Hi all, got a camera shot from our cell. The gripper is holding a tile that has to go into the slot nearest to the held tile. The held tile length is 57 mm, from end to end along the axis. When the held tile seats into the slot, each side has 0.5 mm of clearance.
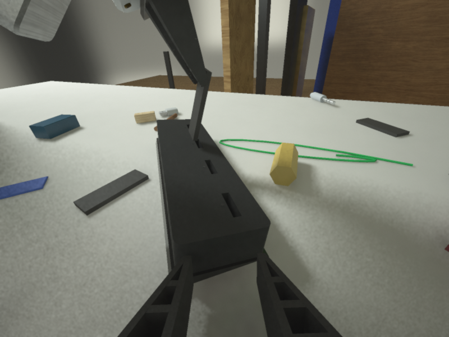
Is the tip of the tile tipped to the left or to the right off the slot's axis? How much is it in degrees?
Left, 10°
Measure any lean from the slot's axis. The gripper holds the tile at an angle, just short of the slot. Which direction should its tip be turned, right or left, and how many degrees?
Right, 10 degrees
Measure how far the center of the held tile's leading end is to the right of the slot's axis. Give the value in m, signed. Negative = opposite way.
-0.005
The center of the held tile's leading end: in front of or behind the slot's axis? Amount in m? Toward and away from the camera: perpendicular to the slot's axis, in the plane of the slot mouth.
Unclear from this view: somewhere between 0.006 m in front and 0.004 m behind. I'd look again from closer, or from another side.
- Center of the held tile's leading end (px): (192, 135)
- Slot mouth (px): (198, 143)
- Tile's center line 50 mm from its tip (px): (204, 79)
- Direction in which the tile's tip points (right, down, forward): [-0.26, 0.83, 0.50]
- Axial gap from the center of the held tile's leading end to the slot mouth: 0.007 m
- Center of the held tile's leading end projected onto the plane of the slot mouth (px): (192, 143)
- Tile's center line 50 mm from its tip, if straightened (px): (192, 76)
